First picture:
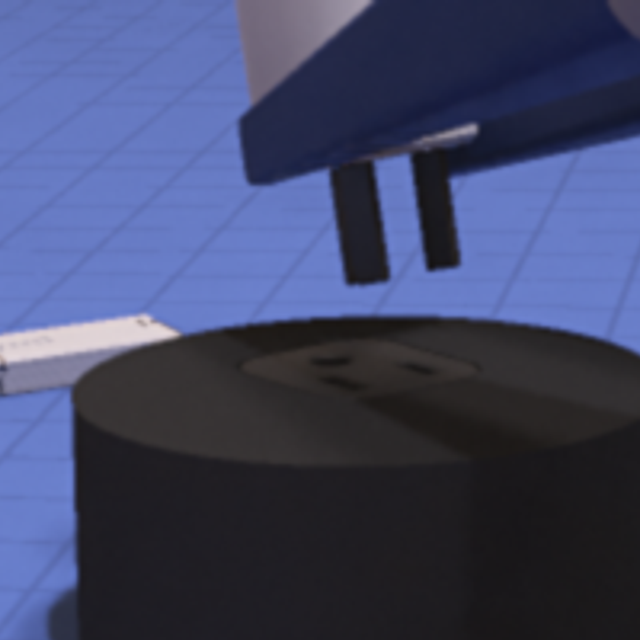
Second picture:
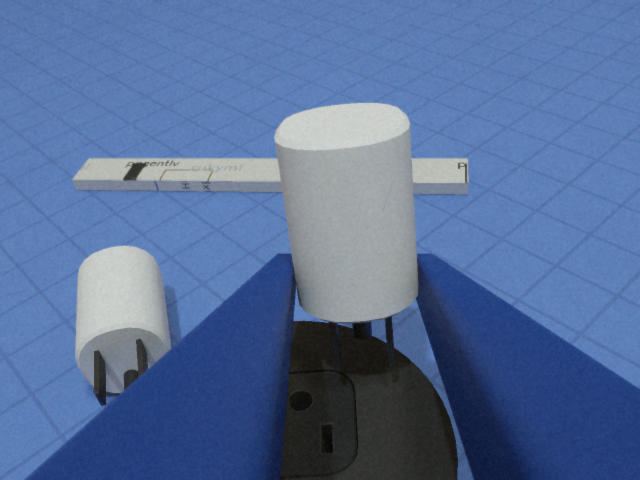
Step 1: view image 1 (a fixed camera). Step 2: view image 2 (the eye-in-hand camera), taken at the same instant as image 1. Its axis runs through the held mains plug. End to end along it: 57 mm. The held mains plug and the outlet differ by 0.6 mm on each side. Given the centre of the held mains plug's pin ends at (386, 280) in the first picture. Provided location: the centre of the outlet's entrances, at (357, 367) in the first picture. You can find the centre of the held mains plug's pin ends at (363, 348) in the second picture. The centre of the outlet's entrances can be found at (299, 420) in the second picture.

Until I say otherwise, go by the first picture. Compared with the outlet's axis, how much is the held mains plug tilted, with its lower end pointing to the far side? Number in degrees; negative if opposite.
-11

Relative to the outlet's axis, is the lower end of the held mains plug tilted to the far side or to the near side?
Near side

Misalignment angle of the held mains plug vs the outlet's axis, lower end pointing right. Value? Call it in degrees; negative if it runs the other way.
9

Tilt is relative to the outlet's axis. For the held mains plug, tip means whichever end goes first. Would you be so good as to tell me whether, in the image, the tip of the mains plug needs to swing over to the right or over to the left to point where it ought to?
It needs to swing 9° over to the left.

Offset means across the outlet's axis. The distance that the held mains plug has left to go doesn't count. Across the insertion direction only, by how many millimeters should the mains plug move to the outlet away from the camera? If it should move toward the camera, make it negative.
-21 mm

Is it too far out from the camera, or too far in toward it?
Too far out from the camera, 21 mm.

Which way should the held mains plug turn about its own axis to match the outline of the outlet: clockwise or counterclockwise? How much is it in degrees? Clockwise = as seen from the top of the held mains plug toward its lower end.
0°
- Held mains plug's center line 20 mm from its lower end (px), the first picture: (366, 138)
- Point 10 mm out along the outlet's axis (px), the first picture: (358, 295)
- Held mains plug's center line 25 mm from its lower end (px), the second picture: (354, 258)
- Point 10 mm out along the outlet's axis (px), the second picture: (294, 394)
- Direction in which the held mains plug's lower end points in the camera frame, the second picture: [0.11, 0.90, 0.43]
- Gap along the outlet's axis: 7 mm
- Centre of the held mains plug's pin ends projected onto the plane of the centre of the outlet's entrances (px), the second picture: (365, 367)
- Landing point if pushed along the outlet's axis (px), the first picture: (386, 330)

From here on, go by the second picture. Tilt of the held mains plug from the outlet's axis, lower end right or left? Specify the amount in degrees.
1° left
